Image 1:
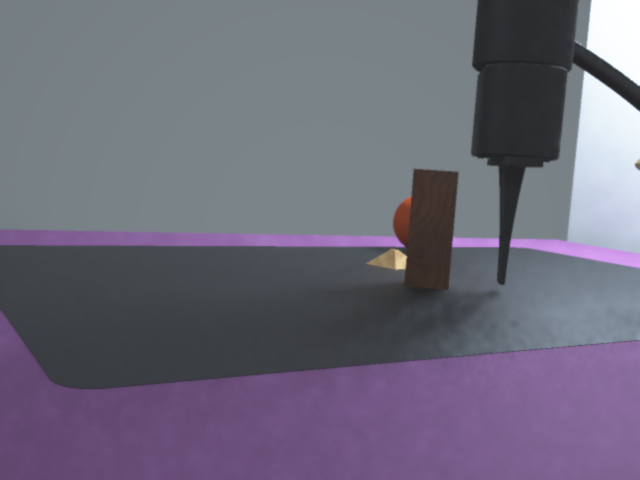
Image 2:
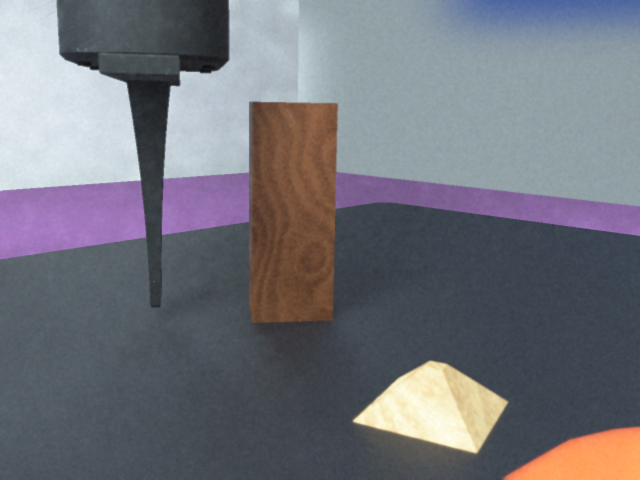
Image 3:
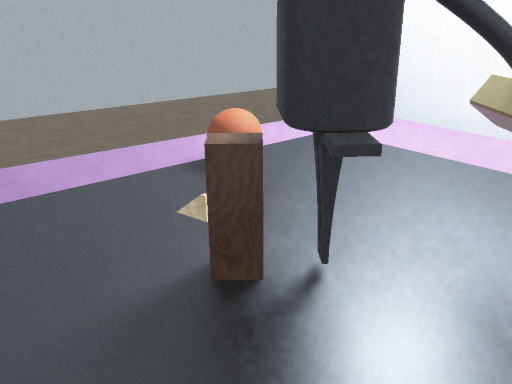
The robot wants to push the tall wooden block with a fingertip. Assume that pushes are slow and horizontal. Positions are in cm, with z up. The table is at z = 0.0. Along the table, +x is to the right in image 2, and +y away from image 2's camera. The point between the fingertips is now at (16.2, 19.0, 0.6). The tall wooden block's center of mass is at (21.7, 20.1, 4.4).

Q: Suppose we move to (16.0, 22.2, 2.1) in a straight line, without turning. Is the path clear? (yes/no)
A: yes
